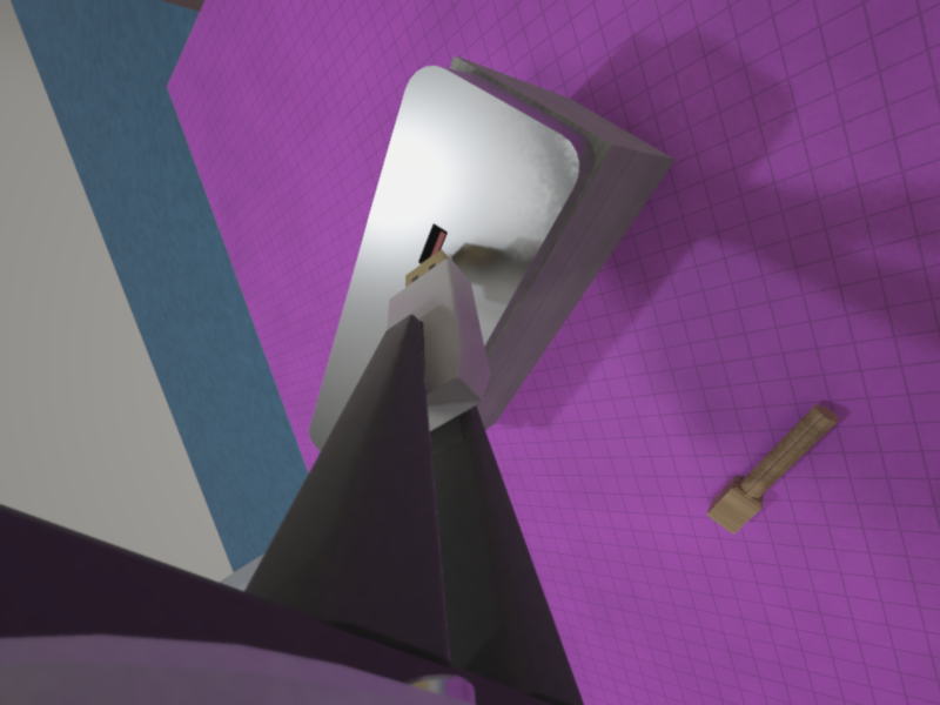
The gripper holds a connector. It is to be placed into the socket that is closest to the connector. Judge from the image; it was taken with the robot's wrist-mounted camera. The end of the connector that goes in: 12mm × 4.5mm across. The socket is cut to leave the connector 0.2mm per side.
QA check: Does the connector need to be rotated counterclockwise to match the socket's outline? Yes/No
Yes
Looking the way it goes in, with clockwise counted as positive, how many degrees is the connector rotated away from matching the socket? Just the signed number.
+31
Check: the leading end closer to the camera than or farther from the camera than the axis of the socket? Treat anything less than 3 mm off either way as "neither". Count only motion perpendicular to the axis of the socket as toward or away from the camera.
neither
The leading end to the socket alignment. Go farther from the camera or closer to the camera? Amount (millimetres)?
0 mm
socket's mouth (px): (432, 247)
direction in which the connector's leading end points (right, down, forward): [-0.09, -0.62, 0.78]
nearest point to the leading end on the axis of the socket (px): (420, 253)
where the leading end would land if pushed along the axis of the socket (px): (440, 261)
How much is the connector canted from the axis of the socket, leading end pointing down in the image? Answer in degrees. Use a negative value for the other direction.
-23
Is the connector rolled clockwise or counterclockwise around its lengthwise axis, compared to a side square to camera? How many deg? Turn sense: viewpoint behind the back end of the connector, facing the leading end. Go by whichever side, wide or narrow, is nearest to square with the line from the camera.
counterclockwise, 36 degrees
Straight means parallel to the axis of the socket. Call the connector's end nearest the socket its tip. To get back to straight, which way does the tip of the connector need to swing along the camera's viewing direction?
Toward the camera
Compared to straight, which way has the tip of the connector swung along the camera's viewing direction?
Away from the camera
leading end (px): (428, 268)
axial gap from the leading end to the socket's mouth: 7 mm
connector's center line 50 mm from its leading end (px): (436, 408)
